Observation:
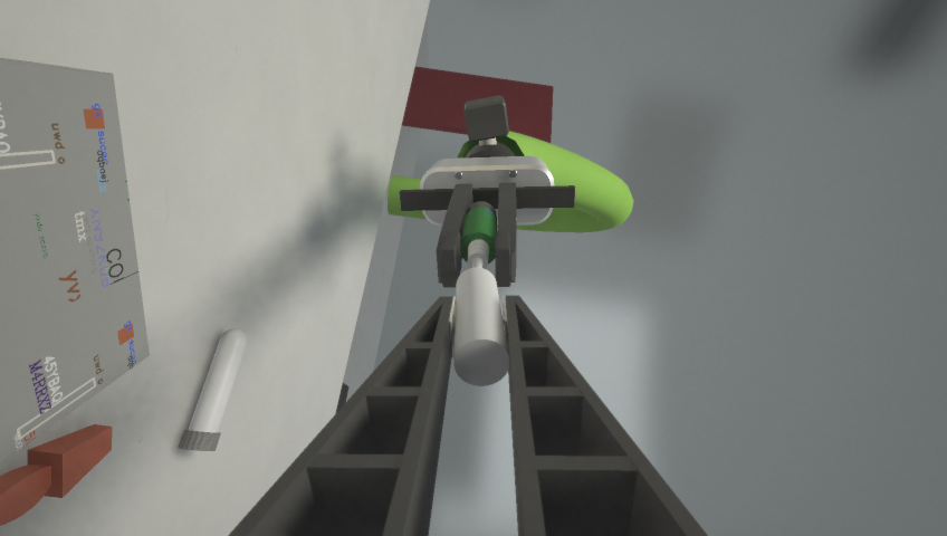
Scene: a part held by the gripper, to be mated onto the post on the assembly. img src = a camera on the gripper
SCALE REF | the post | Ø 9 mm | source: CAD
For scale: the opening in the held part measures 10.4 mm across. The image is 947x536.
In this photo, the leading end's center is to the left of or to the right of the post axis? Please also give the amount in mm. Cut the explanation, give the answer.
0.1 mm right
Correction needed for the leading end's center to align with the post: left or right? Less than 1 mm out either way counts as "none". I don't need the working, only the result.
none
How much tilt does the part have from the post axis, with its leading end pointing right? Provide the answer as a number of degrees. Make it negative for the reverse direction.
-4
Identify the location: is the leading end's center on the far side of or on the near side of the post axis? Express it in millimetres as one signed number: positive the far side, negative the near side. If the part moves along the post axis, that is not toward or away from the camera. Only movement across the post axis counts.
-1.0
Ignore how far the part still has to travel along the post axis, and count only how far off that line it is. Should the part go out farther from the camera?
Yes
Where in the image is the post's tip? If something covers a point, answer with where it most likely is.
(476, 272)
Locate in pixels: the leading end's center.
(476, 285)
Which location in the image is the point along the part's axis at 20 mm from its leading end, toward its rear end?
(478, 314)
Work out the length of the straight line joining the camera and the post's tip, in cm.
15.5 cm
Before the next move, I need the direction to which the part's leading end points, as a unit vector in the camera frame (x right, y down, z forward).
[-0.01, -0.37, 0.93]
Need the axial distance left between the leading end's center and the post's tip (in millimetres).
13.1
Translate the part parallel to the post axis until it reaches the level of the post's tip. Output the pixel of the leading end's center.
(477, 270)
